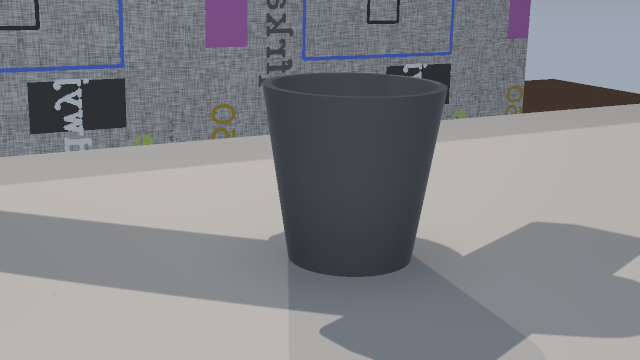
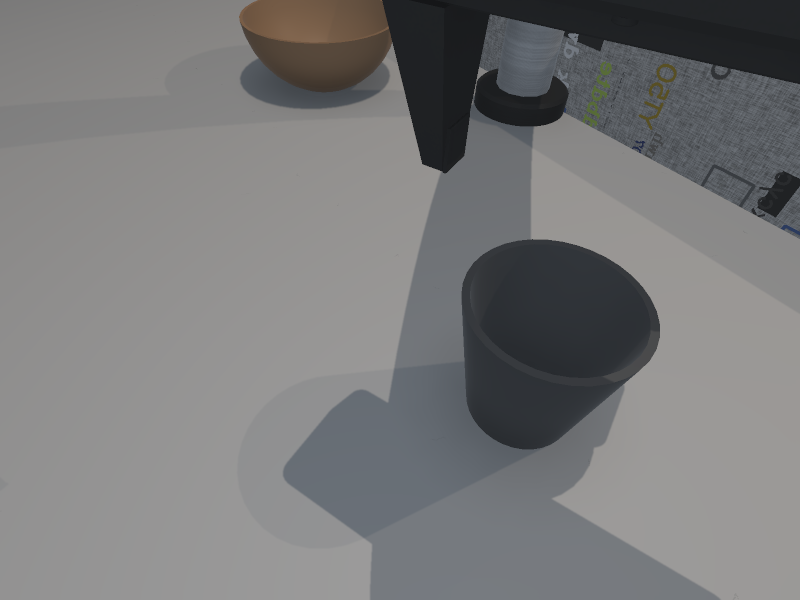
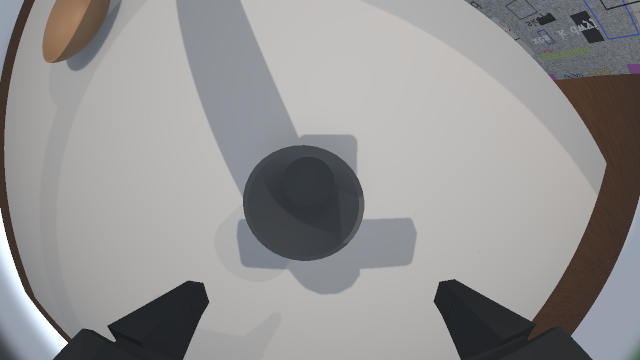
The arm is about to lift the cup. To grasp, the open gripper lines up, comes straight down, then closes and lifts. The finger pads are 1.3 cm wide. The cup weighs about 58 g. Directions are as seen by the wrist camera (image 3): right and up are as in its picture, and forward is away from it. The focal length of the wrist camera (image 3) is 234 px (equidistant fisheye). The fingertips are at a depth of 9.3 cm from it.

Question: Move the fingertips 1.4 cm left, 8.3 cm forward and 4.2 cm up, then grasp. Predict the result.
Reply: It's held firmly, and lifts cleanly.
